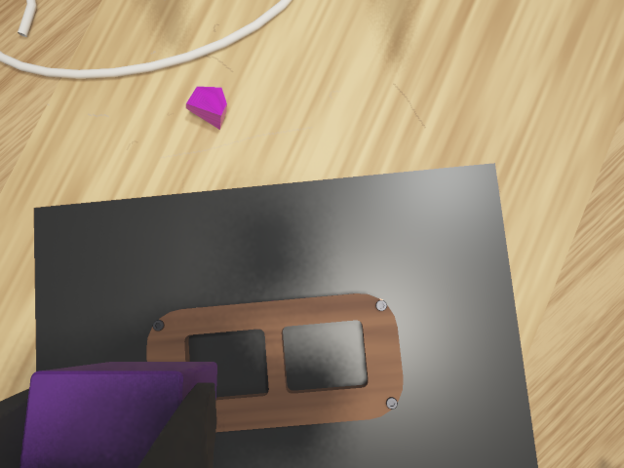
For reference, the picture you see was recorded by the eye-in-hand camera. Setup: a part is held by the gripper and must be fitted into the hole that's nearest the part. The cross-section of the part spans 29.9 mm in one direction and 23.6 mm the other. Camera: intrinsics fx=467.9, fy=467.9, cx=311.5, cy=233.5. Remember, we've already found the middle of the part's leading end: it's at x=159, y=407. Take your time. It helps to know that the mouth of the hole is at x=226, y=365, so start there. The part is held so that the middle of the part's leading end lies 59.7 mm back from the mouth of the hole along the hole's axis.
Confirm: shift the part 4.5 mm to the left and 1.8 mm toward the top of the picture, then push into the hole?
Not yet. That move goes the wrong way. Tilt the part's rear end 2° to the left and 5° toward the bottom of the picture, pivoting on its leading end. Roll it 5° anticlockwise, as seen from its rear end. Move the part 4.5 mm to the right and 1.8 mm toward the top of the picture. Then guide it straight in.
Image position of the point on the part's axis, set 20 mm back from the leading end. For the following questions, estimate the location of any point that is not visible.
x=132, y=420
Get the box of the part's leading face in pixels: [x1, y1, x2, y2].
[101, 363, 215, 452]
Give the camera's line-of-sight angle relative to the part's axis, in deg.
18°
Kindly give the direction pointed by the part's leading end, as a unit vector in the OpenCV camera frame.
[-0.01, 0.21, 0.98]
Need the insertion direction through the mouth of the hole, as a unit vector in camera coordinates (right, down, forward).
[0.04, 0.12, 0.99]
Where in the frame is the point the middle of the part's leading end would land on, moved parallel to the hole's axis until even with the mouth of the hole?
x=214, y=369
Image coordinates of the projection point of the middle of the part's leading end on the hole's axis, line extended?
x=176, y=400
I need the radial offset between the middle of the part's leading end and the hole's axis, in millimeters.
4.8 mm
